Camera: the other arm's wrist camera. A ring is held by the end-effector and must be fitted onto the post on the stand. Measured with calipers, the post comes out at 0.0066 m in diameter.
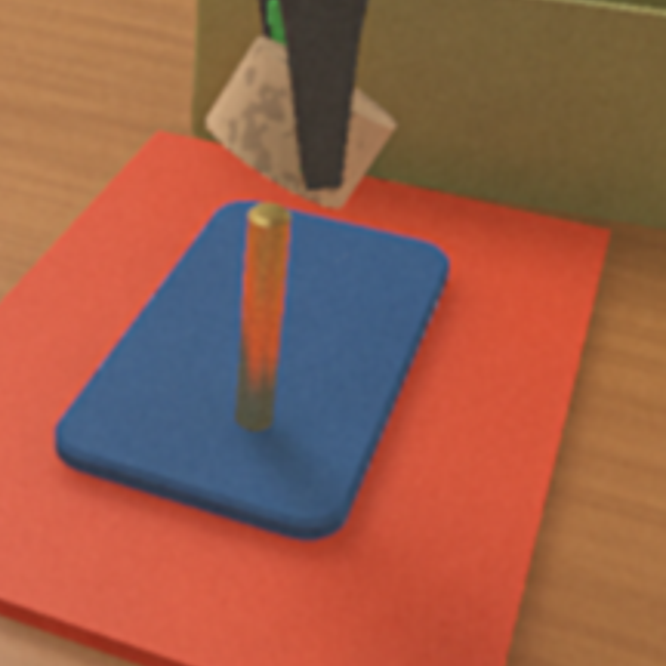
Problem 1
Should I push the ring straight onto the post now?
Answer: Not yet. Tilt the ring's top 28 degrees left and 16 degrees to the near side, pivoting on its lower end. Then guide it straight on.
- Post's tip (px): (270, 210)
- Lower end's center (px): (274, 162)
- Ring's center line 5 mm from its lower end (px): (291, 135)
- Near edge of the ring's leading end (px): (282, 187)
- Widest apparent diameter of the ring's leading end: 161 px
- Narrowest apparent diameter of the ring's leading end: 33 px
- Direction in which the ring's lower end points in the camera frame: [-0.51, 0.82, 0.24]
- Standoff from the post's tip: 9 mm
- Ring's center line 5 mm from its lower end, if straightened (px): (276, 133)
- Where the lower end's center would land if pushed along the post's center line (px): (270, 211)
